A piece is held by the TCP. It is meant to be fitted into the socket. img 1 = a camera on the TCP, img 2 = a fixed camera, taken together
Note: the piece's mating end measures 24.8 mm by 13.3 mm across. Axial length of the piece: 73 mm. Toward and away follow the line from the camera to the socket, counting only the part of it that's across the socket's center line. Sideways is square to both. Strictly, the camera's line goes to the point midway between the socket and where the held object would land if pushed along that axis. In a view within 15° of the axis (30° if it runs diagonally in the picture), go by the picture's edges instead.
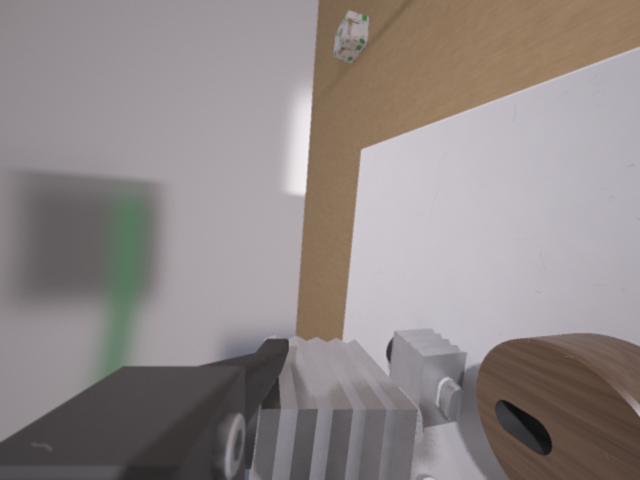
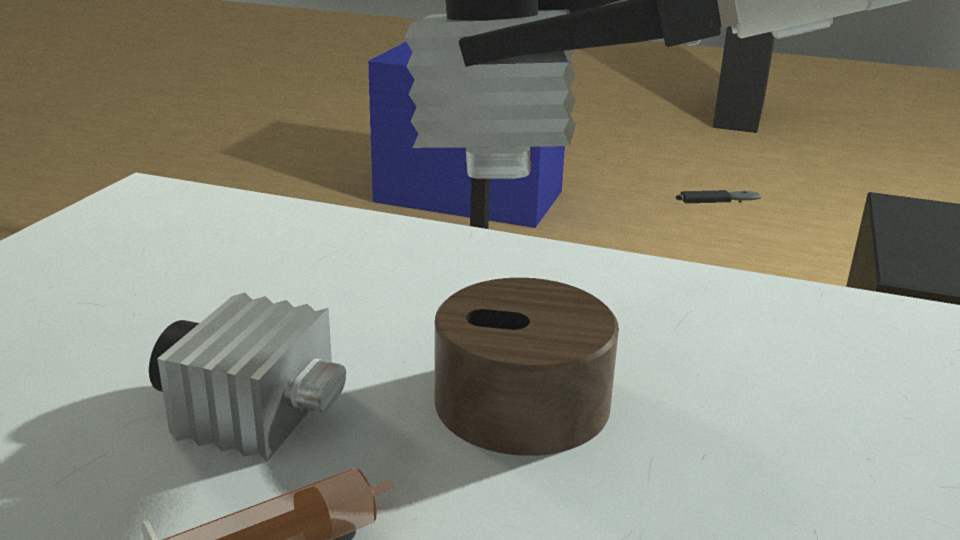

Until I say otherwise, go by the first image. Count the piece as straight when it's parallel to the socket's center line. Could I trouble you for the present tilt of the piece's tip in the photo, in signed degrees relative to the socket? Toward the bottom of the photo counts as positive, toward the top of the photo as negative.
+7°
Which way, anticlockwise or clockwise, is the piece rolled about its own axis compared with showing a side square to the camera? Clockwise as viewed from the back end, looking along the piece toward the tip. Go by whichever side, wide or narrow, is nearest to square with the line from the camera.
clockwise
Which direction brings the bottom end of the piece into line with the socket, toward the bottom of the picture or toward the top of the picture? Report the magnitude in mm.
11.7 mm down
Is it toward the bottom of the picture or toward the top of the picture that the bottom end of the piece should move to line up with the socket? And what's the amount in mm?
11.7 mm down
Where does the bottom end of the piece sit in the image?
(407, 412)
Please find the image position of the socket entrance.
(520, 425)
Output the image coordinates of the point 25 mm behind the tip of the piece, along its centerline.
(348, 412)
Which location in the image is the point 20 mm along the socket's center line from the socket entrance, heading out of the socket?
(486, 433)
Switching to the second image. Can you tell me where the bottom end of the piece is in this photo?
(498, 174)
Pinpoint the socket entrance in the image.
(497, 319)
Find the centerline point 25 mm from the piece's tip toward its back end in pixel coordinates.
(496, 110)
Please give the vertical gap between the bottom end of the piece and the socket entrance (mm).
57.6
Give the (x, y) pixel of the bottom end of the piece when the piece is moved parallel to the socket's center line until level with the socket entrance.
(494, 304)
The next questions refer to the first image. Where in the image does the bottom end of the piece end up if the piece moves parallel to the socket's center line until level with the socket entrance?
(514, 394)
